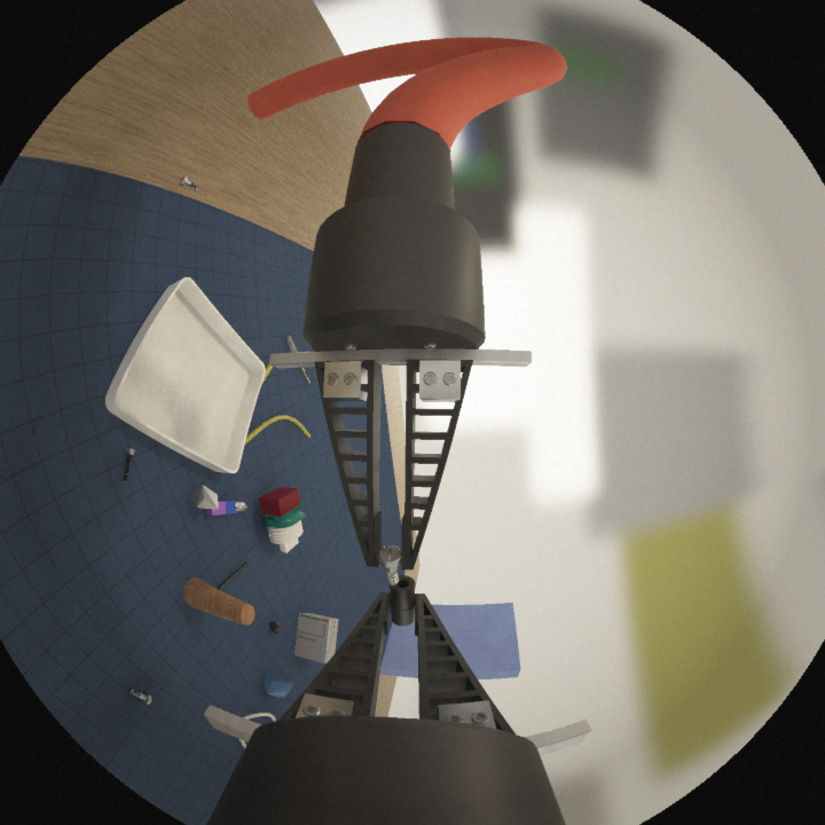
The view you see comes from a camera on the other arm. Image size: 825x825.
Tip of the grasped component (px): (392, 580)
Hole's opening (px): (402, 583)
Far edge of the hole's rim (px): (402, 579)
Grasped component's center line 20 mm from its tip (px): (390, 558)
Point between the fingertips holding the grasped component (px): (391, 563)
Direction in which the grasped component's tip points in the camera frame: [0.01, 0.92, 0.40]
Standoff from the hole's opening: 2.6 mm
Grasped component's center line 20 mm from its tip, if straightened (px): (391, 551)
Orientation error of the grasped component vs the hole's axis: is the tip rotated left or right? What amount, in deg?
Right, 2°
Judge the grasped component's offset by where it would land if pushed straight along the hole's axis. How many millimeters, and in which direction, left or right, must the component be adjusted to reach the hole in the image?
4.9 mm, right
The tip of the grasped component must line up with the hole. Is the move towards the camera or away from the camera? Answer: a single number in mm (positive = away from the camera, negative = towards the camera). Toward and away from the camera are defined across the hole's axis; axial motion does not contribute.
1.1
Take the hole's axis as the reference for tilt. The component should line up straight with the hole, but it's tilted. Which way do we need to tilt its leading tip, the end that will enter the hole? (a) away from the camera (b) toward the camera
b
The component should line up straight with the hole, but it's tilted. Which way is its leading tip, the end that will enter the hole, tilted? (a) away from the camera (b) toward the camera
a
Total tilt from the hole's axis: 15°
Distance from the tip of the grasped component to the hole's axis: 5.1 mm
